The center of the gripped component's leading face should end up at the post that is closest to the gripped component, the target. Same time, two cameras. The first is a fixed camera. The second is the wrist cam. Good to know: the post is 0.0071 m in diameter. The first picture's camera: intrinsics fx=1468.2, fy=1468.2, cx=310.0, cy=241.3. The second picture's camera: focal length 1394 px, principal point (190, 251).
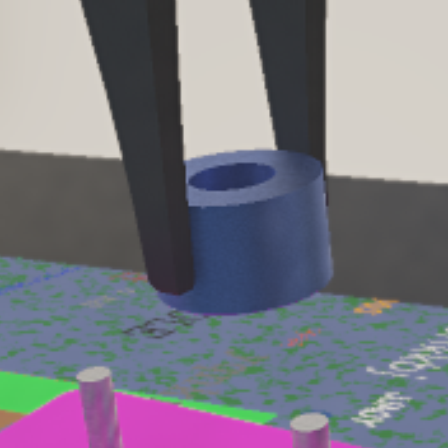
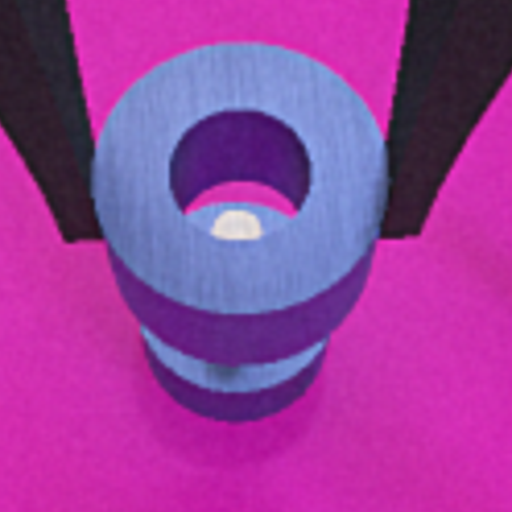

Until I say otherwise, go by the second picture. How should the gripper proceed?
Move the gripped component 11.8 mm away from the camera. Then push it straight on.
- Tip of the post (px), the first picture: (309, 422)
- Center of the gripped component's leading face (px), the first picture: (244, 280)
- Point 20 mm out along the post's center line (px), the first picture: (297, 325)
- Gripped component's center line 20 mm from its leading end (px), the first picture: (232, 179)
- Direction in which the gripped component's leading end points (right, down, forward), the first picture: [0.10, 0.94, 0.34]
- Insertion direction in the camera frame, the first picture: [0.11, 0.93, 0.35]
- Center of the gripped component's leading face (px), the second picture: (240, 239)
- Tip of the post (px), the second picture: (237, 232)
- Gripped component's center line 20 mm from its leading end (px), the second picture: (240, 174)
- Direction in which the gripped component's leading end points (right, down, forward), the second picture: [0.04, 0.36, 0.93]
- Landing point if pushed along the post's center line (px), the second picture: (239, 308)
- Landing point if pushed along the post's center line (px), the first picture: (261, 409)
